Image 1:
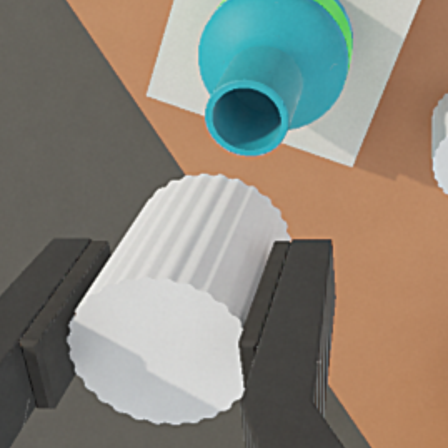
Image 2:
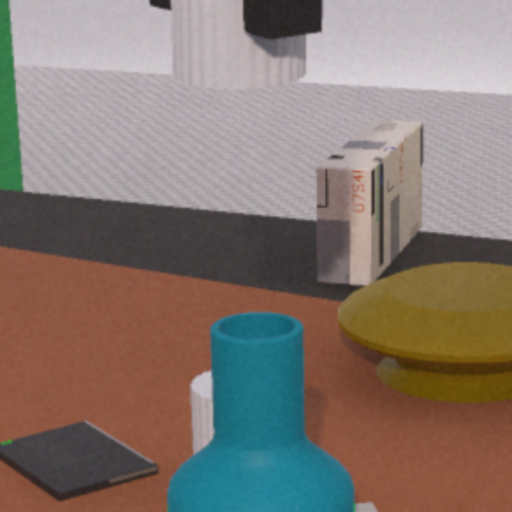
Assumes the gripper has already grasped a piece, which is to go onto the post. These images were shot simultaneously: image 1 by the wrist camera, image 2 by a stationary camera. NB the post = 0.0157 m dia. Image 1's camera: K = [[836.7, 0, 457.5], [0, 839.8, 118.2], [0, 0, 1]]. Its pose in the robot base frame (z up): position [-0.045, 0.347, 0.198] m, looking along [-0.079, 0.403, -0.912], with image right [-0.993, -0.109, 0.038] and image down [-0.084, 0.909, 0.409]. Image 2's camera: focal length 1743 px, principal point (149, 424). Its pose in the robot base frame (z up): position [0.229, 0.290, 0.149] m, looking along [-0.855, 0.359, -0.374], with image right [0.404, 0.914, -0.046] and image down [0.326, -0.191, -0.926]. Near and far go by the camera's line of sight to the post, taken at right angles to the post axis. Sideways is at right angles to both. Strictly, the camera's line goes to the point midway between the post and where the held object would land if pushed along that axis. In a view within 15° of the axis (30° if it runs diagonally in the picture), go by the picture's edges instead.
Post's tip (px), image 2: (256, 326)
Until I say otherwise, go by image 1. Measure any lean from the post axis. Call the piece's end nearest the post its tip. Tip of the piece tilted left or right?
Right
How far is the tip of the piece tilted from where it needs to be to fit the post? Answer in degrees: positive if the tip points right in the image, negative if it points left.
+1.7°
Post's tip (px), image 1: (246, 119)
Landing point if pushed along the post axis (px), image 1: (265, 119)
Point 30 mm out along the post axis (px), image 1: (209, 199)
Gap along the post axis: 41.6 mm
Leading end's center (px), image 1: (215, 240)
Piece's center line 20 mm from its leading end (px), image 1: (172, 331)
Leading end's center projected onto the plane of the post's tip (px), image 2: (245, 320)
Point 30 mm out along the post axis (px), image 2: (252, 149)
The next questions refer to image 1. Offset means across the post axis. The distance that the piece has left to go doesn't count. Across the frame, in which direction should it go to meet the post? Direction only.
left
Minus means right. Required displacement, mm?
3.2 mm
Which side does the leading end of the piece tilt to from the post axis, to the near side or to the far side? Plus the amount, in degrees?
Near side, 0.9°
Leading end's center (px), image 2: (239, 74)
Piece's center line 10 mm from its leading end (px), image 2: (238, 11)
